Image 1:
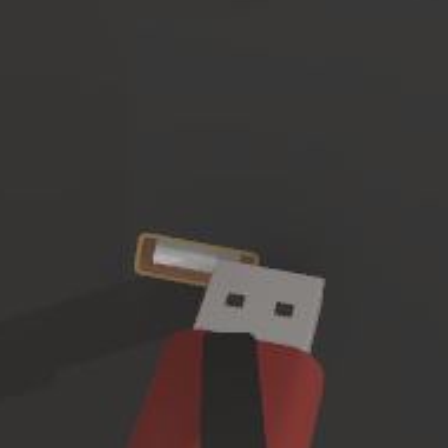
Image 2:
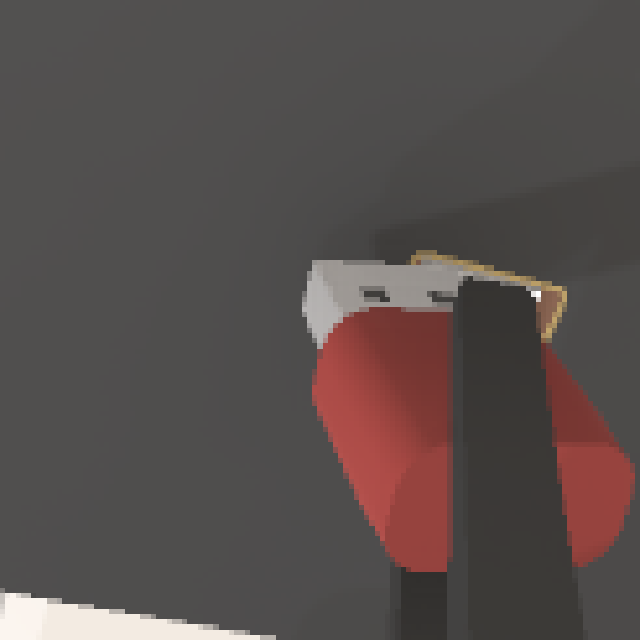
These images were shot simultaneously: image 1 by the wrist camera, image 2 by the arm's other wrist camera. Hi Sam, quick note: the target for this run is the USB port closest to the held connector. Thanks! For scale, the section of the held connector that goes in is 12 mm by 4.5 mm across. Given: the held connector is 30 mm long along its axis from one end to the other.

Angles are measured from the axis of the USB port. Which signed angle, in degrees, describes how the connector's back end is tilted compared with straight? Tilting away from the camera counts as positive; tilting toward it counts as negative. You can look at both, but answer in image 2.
-4°
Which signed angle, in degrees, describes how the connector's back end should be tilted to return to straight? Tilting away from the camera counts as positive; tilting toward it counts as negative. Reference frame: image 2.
+4°
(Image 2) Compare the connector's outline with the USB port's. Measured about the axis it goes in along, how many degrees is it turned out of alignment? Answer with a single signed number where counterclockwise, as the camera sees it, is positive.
+8 degrees
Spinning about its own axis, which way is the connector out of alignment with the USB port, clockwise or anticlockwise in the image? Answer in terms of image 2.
It's out anticlockwise.
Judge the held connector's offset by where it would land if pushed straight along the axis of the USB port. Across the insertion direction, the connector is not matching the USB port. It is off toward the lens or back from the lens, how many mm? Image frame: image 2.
Toward the lens, 3.9 mm.
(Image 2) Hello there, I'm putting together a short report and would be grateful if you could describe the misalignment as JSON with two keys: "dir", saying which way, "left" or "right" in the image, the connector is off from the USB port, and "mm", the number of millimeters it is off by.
{"dir": "left", "mm": 7.4}
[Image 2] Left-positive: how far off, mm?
7.4 mm
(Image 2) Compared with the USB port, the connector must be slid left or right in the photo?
Right
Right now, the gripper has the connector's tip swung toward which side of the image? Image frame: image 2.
Left
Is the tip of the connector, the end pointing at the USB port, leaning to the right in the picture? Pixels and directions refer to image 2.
No
